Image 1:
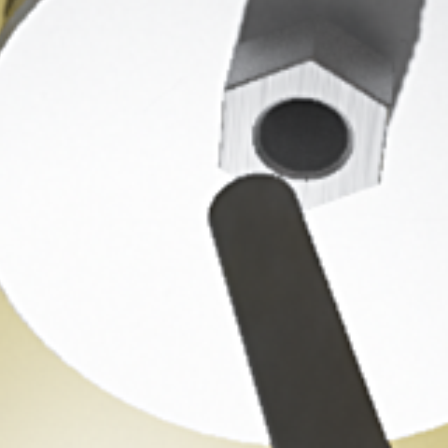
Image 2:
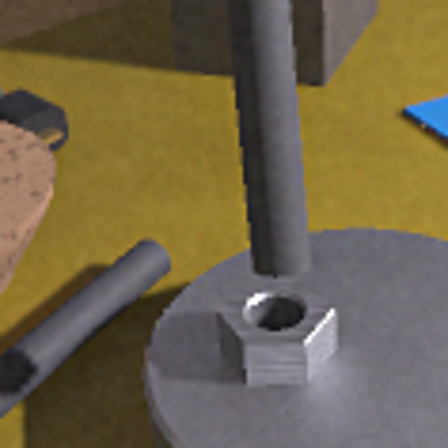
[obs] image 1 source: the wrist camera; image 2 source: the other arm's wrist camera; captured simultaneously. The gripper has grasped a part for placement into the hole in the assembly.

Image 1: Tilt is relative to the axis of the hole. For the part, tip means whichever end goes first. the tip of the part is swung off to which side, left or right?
left
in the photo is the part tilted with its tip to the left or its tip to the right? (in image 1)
left
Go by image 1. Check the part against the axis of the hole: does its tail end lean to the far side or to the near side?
Near side
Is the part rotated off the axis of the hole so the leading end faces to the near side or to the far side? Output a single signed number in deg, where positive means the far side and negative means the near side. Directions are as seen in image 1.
4
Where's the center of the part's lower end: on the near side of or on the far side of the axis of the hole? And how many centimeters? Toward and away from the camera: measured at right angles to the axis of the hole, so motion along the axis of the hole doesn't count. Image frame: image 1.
Far side, 0.2 cm
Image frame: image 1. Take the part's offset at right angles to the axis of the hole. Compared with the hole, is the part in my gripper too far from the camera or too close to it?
It's too far from the camera.
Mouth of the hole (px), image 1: [303, 138]
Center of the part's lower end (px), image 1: [253, 212]
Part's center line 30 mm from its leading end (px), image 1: [314, 396]
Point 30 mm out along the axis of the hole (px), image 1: [273, 314]
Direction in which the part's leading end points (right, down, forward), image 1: [-0.36, -0.44, 0.82]
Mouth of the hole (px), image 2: [275, 310]
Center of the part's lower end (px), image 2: [281, 267]
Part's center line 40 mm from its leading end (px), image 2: [259, 23]
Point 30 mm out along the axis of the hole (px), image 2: [267, 160]
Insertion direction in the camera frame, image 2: [0.02, 0.77, 0.64]
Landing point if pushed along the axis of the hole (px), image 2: [284, 324]
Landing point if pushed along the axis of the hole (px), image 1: [266, 147]
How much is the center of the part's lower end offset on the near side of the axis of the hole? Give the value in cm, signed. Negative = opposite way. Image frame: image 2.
0.4
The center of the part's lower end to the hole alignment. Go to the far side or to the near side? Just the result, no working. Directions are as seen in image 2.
Far side
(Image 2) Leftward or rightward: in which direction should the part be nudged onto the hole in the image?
Leftward
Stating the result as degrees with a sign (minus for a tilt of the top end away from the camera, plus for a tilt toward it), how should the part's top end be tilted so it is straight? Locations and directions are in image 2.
+17°
